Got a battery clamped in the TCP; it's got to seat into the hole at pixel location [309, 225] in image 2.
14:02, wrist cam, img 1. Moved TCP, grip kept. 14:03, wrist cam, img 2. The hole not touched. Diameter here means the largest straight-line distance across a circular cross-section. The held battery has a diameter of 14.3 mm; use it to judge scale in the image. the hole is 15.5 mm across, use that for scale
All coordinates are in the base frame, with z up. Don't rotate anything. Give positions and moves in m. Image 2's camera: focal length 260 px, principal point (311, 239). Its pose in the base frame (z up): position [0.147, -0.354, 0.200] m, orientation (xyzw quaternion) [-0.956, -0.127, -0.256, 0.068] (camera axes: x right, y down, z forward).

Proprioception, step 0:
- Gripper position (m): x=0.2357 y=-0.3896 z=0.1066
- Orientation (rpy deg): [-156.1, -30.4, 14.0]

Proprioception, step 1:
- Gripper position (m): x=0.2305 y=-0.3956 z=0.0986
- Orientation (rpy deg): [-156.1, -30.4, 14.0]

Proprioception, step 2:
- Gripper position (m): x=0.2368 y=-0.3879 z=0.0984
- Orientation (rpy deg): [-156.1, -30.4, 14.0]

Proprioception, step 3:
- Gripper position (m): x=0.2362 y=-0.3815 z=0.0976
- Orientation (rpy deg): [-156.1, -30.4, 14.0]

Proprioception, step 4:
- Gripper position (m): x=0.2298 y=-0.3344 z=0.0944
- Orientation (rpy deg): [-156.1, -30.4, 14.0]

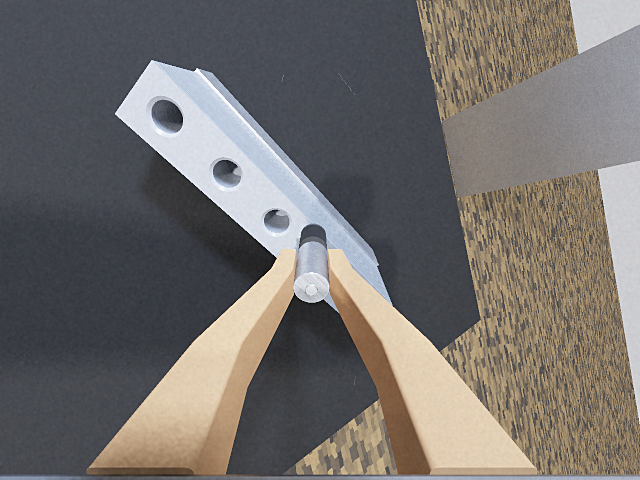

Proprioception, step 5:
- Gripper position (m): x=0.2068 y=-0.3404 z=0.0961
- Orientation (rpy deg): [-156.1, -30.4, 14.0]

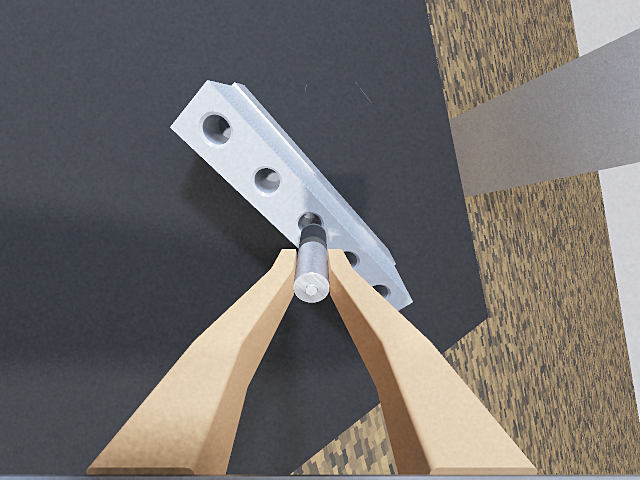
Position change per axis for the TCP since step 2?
x=-0.0300 y=0.0475 z=-0.0023

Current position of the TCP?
x=0.2068 y=-0.3404 z=0.0961

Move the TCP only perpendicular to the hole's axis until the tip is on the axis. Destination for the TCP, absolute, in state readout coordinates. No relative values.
x=0.2068 y=-0.3440 z=0.0931
